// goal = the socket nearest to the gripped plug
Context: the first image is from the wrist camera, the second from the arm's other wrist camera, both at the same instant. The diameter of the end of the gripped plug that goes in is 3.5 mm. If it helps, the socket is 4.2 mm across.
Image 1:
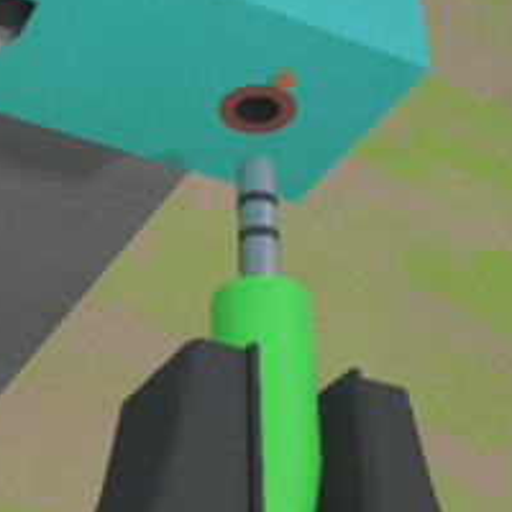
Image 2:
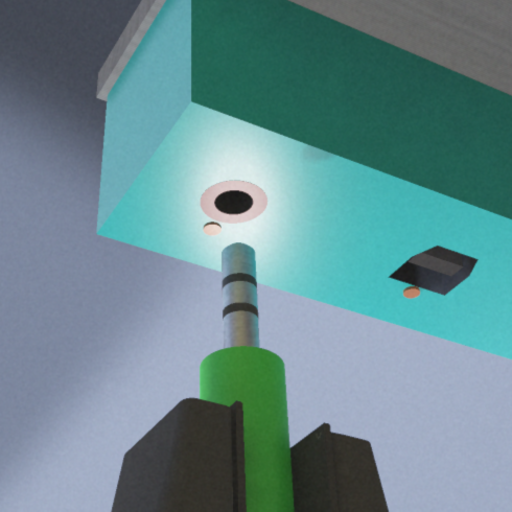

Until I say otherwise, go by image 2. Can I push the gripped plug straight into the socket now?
Yes. It's lined up and straight, so push it straight in.
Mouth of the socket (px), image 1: [257, 109]
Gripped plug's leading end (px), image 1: [255, 163]
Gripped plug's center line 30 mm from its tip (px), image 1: [267, 494]
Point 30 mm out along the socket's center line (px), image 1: [268, 413]
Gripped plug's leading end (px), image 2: [238, 249]
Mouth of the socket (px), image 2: [233, 202]
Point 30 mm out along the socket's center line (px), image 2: [241, 464]
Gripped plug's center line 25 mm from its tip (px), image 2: [245, 478]
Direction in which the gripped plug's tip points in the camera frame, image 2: [0.00, -0.78, 0.63]
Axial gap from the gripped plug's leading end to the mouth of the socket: 0.63 cm
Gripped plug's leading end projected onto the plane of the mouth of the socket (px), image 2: [236, 202]
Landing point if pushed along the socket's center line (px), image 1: [254, 109]
